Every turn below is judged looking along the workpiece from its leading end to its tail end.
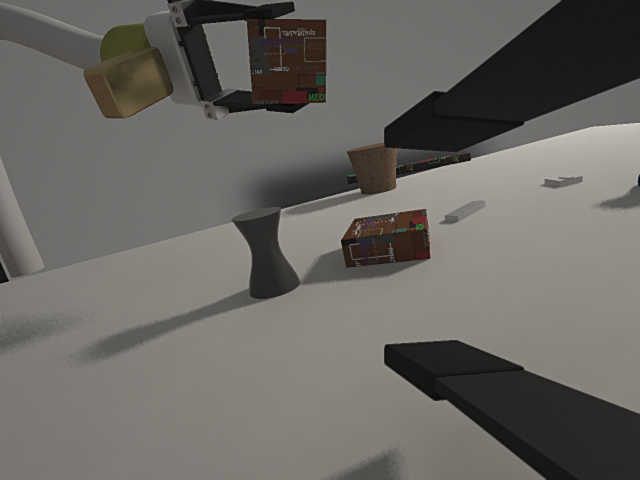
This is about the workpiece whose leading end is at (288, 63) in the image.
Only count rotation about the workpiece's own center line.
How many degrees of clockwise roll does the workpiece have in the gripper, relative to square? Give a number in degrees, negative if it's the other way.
10.9
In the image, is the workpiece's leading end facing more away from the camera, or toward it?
toward
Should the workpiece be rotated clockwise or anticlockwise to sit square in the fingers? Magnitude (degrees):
10.9 deg anticlockwise
